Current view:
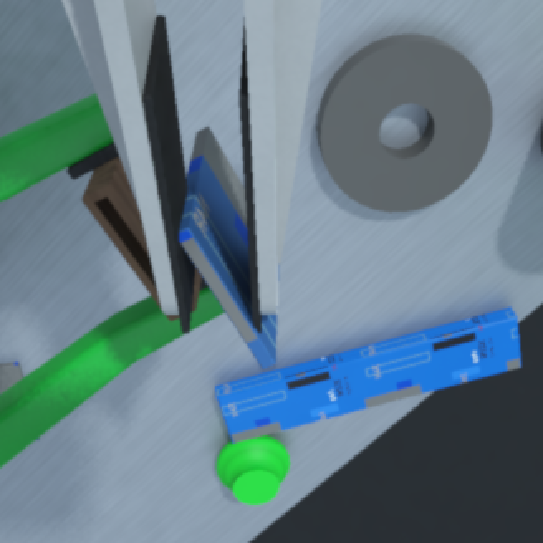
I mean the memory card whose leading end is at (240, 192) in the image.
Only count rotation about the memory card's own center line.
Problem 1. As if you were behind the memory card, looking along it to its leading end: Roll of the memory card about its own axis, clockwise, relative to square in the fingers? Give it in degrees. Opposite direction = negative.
-26
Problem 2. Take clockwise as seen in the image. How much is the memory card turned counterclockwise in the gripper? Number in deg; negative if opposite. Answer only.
+26
